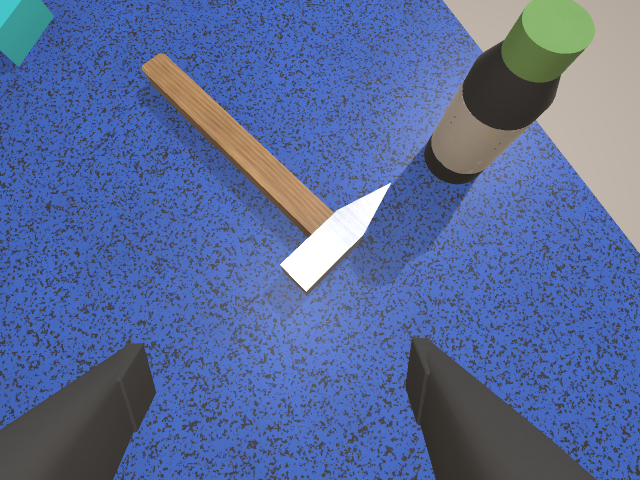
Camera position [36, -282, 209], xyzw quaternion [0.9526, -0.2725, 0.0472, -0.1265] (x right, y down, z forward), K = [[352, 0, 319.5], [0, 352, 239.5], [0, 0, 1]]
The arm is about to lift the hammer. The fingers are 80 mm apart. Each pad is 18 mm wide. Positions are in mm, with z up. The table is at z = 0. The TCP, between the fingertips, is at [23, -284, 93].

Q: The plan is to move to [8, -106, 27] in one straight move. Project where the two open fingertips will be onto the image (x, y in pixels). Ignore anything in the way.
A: [47, 101] and [184, 101]

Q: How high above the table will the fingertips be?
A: 27 mm

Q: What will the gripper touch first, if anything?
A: Nothing
